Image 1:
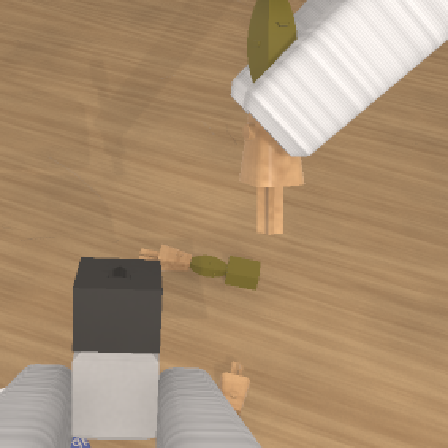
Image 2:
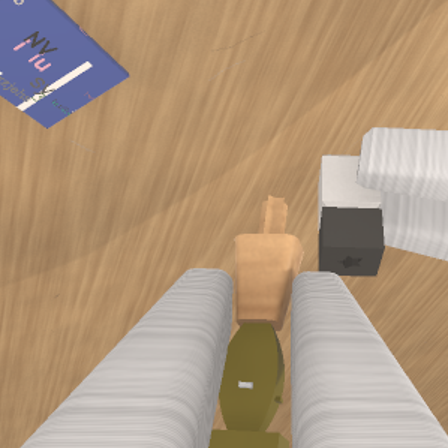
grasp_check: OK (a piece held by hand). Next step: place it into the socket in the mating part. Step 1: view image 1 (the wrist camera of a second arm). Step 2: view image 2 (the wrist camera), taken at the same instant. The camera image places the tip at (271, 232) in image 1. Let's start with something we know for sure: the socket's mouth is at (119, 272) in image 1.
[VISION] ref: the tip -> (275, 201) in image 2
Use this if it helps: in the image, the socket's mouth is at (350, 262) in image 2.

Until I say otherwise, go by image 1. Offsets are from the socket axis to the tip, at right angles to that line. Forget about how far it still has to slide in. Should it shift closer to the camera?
Yes
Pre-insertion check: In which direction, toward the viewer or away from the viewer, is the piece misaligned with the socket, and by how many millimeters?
Away from the viewer, 17.8 mm
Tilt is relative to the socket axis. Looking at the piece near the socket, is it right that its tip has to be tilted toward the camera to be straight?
No
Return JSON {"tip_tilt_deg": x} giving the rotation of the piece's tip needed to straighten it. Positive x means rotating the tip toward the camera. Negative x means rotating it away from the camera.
{"tip_tilt_deg": -4}
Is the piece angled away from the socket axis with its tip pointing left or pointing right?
Right
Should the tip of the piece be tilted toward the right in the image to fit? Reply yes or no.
no
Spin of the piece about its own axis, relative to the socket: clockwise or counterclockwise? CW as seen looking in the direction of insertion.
Counterclockwise
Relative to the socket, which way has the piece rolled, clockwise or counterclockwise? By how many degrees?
Counterclockwise, 13°
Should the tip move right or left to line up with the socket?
Left
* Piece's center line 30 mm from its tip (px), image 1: (271, 41)
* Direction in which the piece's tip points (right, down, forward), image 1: [0.03, 0.97, 0.22]
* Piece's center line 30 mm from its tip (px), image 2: (251, 382)
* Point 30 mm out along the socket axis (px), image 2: (356, 415)
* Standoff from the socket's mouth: 2.1 mm
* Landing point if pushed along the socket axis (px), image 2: (276, 191)
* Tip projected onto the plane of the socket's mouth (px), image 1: (269, 244)
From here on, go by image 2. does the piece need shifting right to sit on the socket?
yes
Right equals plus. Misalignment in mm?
-13.8 mm
